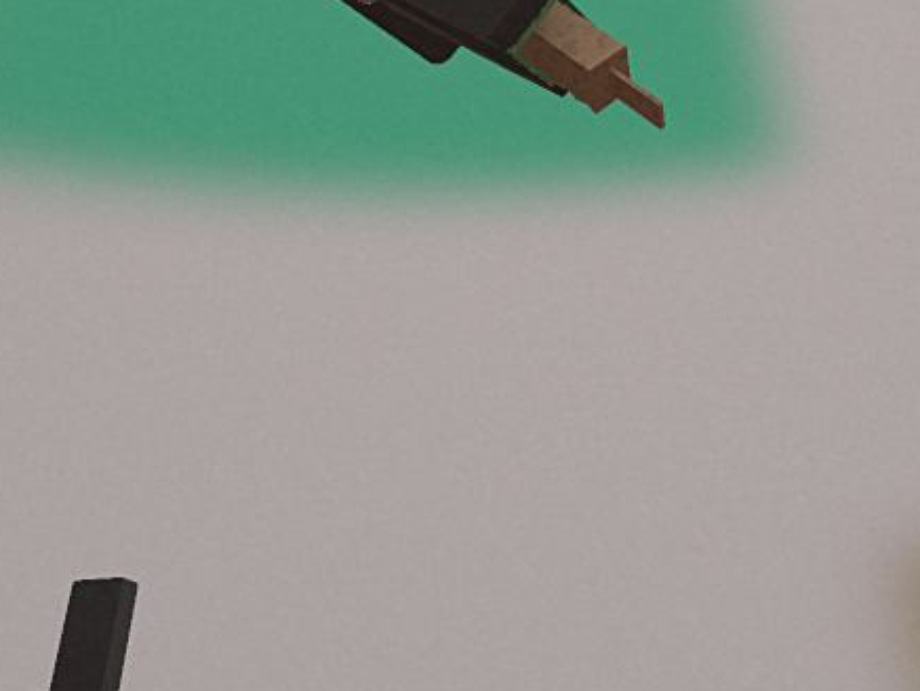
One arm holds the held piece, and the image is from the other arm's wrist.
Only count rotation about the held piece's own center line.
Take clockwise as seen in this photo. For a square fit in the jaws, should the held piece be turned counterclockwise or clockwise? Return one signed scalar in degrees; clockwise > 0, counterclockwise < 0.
-28
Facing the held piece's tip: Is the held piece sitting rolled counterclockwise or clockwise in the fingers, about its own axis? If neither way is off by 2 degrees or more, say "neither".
clockwise
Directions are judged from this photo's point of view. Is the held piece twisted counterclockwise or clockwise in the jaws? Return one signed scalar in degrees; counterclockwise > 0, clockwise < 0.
-28
